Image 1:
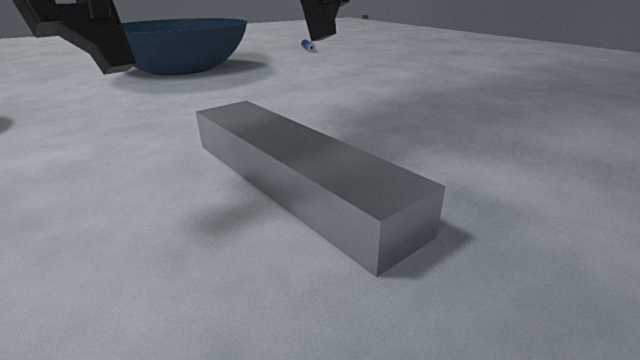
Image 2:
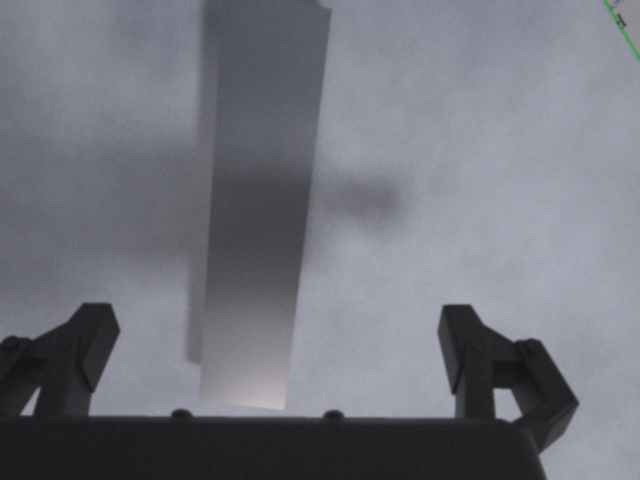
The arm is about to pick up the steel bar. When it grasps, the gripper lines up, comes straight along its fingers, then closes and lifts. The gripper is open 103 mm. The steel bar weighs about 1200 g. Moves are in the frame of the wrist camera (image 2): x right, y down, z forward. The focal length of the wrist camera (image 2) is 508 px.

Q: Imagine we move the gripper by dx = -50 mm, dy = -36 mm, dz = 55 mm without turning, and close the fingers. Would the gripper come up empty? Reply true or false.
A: true

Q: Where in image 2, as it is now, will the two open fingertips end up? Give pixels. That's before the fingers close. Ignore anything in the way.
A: (51, 212) and (292, 212)

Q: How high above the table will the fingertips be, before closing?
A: 7 mm

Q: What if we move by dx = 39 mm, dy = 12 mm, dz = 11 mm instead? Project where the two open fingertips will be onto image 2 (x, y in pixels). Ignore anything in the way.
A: (243, 347) and (546, 349)

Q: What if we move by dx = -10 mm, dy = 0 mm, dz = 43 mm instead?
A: (133, 300) and (388, 301)
